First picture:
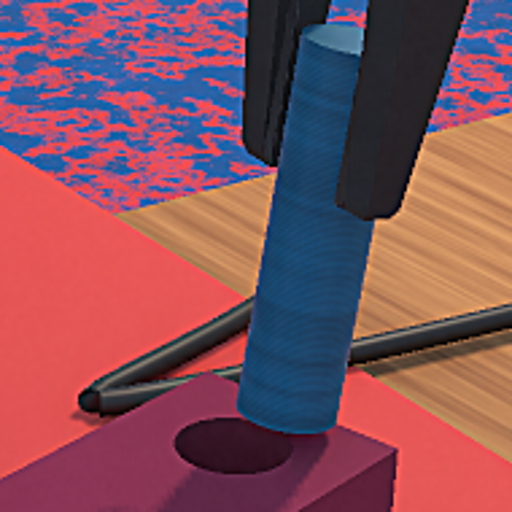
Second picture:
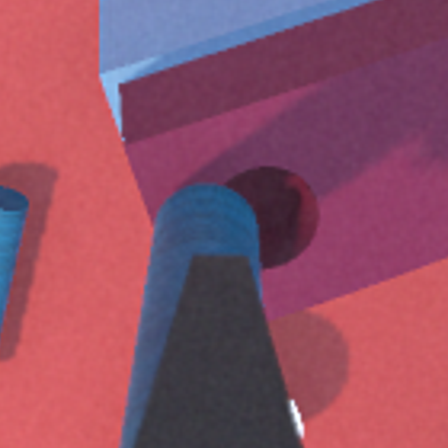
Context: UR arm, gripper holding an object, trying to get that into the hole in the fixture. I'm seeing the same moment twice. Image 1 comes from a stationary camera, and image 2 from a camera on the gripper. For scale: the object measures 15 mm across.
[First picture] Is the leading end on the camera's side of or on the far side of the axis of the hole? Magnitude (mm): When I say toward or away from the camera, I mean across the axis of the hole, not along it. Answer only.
far side, 5 mm
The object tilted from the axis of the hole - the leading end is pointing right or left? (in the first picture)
left
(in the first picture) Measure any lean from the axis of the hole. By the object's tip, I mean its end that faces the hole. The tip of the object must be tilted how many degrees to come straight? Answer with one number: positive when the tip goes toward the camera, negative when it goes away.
-5°
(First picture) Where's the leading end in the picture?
x=286, y=411
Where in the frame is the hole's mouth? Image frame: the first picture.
x=233, y=445
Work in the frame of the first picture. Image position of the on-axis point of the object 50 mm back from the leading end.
x=346, y=87
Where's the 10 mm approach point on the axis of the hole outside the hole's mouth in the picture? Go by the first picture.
x=237, y=384
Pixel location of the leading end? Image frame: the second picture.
x=205, y=230
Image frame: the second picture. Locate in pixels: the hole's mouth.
x=263, y=219
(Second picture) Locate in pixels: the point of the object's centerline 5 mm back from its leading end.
x=205, y=245
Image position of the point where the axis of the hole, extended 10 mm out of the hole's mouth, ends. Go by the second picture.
x=275, y=248
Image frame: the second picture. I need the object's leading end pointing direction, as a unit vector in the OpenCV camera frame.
[0.00, -0.23, 0.97]
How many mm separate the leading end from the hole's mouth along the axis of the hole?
3 mm
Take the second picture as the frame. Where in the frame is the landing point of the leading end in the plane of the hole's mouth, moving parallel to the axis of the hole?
x=203, y=221
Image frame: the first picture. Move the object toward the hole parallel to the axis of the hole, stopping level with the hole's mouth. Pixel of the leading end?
x=284, y=431
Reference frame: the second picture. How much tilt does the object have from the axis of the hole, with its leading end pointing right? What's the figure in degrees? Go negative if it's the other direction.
7
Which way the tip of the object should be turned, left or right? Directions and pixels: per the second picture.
It should be turned to the left.
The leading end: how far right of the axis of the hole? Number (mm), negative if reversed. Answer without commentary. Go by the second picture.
-9
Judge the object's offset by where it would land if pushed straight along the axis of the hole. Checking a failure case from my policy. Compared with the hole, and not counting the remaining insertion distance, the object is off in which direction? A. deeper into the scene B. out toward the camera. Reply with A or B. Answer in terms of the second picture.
B
